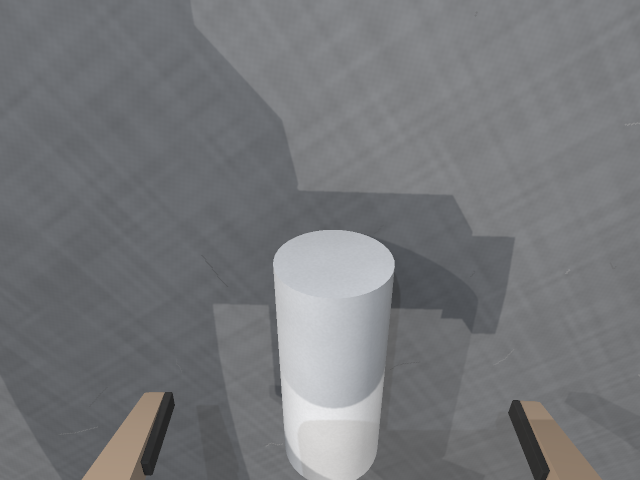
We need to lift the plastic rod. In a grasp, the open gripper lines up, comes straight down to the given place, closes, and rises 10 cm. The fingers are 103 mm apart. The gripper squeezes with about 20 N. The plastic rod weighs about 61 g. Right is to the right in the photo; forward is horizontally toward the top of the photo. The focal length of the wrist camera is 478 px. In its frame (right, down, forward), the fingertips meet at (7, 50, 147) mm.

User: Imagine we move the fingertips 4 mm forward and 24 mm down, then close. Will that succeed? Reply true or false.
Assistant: true

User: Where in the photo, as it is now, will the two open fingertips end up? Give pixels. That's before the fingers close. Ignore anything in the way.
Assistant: (191, 334) and (489, 341)
